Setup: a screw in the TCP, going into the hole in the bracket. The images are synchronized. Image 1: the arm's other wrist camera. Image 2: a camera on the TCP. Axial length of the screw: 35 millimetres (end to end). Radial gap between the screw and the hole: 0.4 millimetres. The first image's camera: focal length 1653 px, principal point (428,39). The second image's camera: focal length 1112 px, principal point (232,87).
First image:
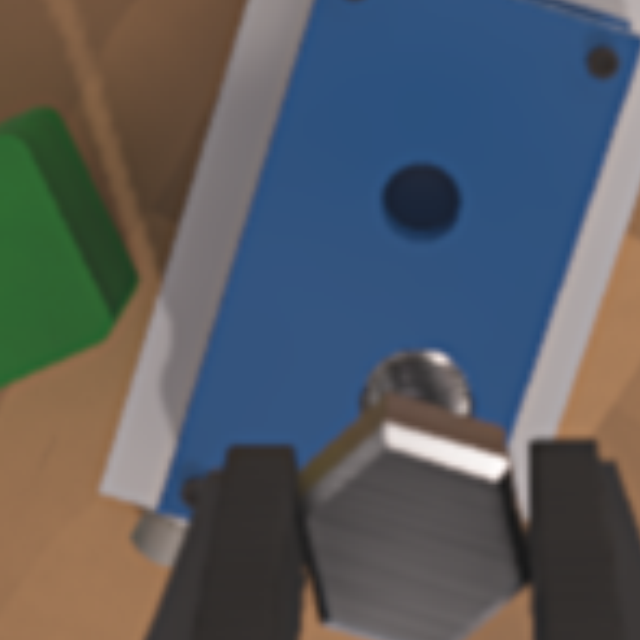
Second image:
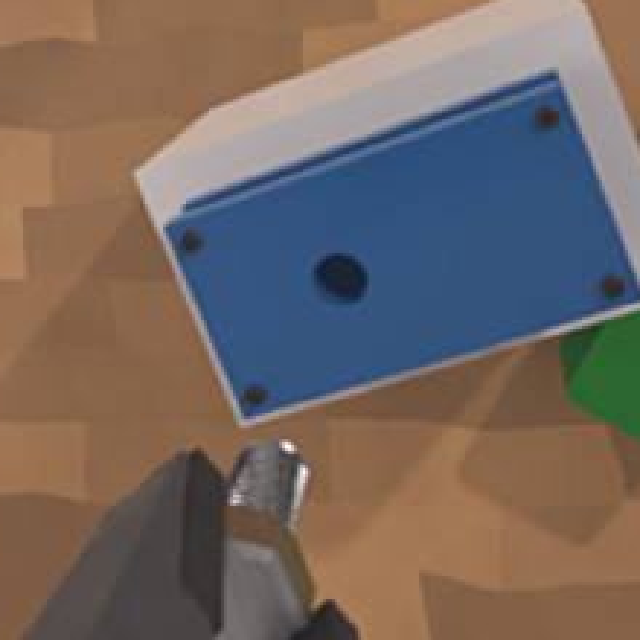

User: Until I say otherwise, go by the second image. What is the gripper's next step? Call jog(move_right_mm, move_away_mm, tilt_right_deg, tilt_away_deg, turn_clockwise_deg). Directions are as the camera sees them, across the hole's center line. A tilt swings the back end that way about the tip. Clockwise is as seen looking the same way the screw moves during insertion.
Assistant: jog(0.1, -0.2, 0, 0, 0)
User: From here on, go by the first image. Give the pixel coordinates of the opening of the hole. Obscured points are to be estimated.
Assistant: (421,202)
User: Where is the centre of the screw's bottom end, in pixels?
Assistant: (416,402)
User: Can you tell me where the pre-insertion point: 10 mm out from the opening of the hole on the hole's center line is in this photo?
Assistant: (421,218)
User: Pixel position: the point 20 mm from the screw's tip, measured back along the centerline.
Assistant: (414,480)
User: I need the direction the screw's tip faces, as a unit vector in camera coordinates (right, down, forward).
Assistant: [0.00, -0.14, 0.99]
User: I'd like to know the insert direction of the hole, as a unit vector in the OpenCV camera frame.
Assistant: [0.00, -0.14, 0.99]
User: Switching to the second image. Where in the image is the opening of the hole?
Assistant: (339,280)
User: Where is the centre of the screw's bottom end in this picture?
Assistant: (271,472)
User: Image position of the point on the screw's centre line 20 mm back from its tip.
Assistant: (245,545)
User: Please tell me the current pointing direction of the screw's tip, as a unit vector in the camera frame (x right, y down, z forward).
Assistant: [0.21, -0.17, 0.96]
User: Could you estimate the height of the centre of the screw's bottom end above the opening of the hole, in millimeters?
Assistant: 88
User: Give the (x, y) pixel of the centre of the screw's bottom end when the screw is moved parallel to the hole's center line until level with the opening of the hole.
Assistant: (339,280)
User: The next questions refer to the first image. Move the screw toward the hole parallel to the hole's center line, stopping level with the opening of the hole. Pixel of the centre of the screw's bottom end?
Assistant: (421,201)
